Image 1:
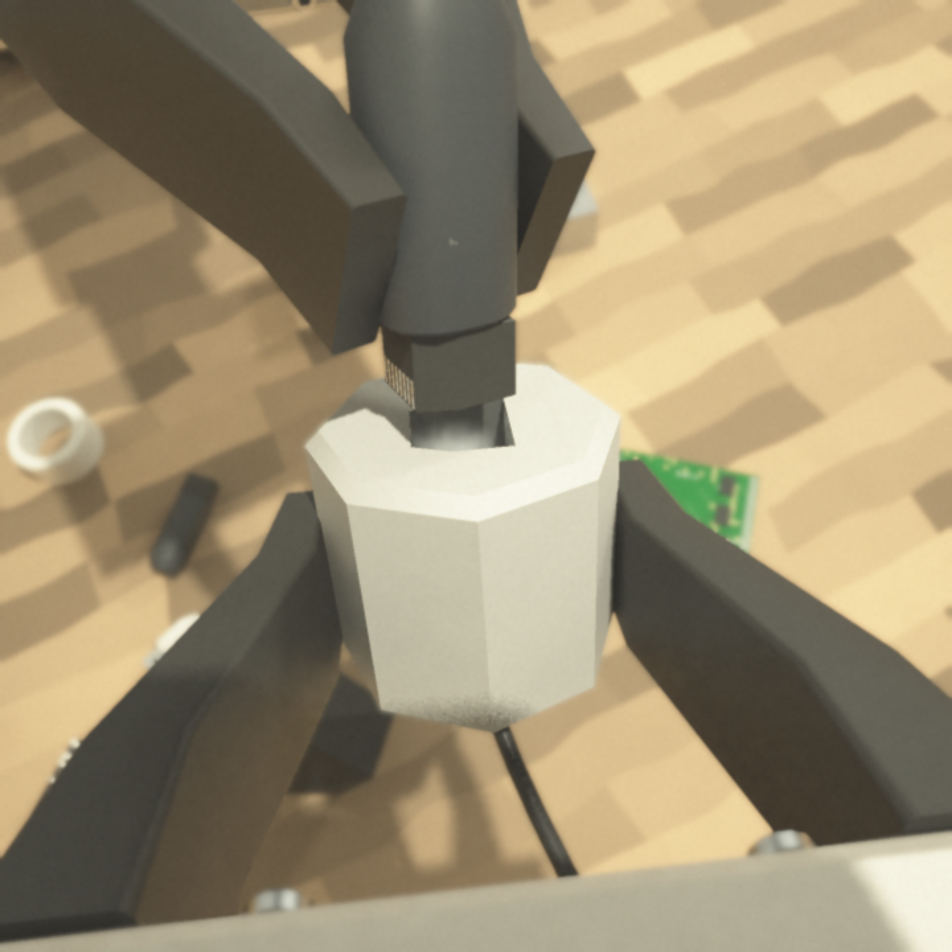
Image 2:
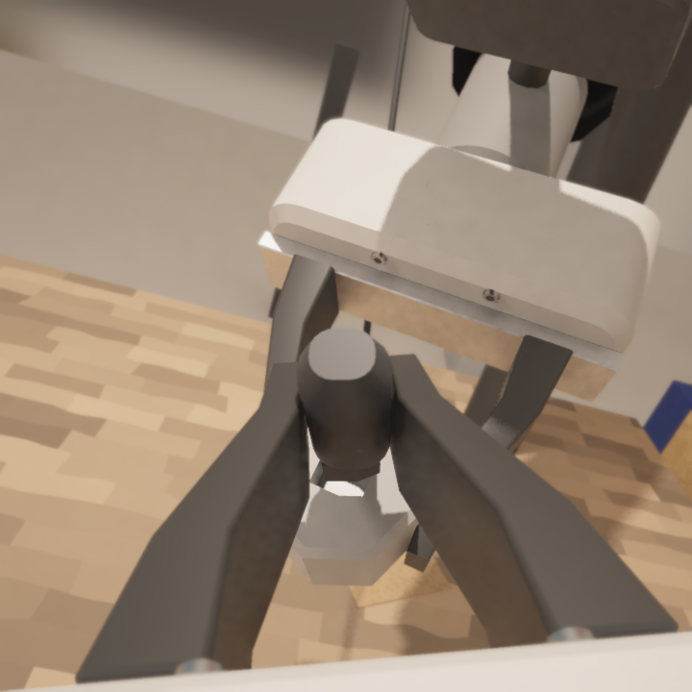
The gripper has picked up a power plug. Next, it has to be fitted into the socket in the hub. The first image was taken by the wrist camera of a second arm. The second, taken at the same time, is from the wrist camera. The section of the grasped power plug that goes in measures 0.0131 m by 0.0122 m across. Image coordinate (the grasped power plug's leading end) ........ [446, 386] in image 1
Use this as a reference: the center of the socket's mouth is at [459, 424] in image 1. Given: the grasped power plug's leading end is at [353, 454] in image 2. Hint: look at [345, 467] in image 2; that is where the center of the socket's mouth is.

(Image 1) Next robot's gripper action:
Tilt the power plug's rear end 2.1° to the left, pivoting on its leading end. Roll it 23.2° clockwise, as seen from its rear end. Shift the power plug 1 mm to the right and 2 mm away from the viewer. Then slide it straight in.
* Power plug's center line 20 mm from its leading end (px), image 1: [438, 223]
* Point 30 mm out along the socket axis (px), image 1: [440, 183]
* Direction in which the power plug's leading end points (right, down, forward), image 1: [0.02, 0.84, 0.54]
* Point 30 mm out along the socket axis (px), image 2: [342, 415]
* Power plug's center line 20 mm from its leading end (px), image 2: [349, 416]
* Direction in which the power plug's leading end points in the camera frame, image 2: [0.05, 0.53, 0.84]
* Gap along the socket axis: 6 mm
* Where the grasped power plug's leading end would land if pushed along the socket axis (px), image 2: [353, 463]
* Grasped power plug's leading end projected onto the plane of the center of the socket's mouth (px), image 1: [449, 431]
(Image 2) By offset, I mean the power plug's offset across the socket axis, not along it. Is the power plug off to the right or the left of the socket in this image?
The right
